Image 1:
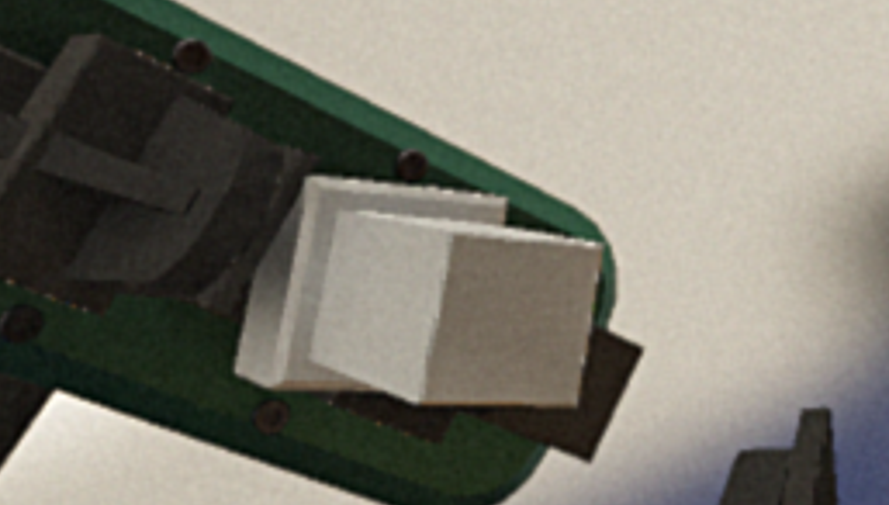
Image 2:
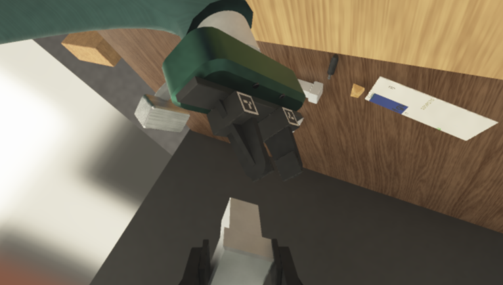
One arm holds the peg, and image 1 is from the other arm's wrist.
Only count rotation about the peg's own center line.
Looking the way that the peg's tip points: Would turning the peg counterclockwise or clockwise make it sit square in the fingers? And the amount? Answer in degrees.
Counterclockwise, 19°
